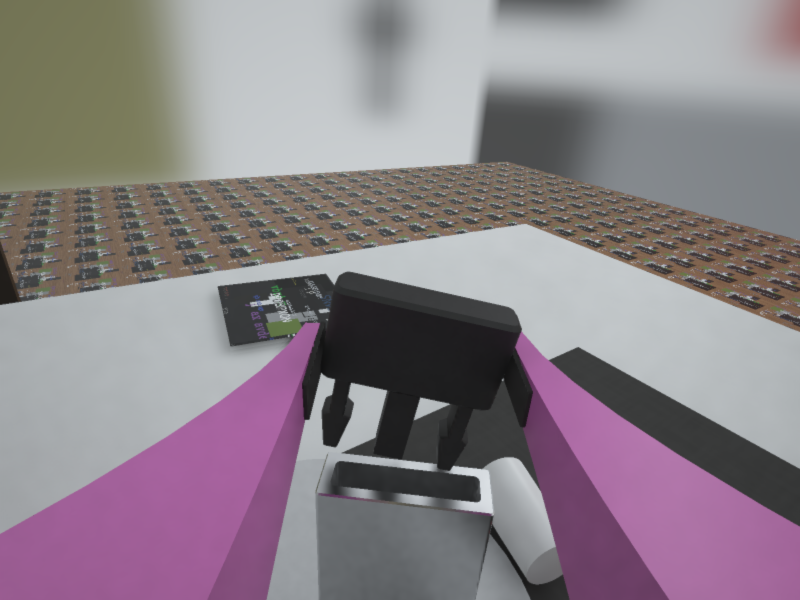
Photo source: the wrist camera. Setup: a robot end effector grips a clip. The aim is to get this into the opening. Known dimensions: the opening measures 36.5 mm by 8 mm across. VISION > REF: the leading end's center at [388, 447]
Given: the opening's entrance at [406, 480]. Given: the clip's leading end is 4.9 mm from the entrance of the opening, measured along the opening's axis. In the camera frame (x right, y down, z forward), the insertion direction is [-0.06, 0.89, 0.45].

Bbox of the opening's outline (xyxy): [329, 460, 481, 503]
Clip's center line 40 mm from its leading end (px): [425, 311]
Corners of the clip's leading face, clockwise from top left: [328, 424], [449, 449], [451, 471], [322, 444]
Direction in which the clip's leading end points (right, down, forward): [-0.21, 0.87, 0.45]
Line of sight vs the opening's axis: 42°
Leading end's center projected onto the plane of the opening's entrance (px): [387, 461]
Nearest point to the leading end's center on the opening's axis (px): [407, 466]
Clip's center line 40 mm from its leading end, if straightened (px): [397, 307]

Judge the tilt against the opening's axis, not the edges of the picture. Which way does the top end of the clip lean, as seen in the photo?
Right

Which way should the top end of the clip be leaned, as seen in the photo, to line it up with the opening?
Left

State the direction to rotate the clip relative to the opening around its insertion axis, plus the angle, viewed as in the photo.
clockwise, 2°

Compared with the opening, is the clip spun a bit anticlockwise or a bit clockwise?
anticlockwise

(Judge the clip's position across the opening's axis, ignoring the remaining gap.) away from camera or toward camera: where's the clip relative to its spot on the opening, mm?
away from camera, 5.7 mm

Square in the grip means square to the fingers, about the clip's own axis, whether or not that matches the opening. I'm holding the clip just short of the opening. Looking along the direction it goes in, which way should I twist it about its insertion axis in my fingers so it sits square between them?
Counterclockwise

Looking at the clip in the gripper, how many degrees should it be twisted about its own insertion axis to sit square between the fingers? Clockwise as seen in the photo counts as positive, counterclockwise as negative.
-4°
